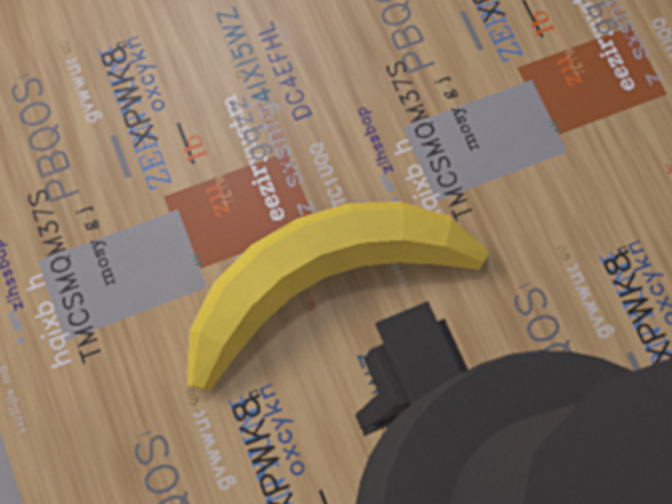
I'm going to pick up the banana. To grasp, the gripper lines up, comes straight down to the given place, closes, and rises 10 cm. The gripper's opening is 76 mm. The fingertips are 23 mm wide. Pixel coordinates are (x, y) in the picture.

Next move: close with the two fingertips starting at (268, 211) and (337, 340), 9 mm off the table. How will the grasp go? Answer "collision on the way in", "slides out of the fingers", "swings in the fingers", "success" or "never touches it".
success
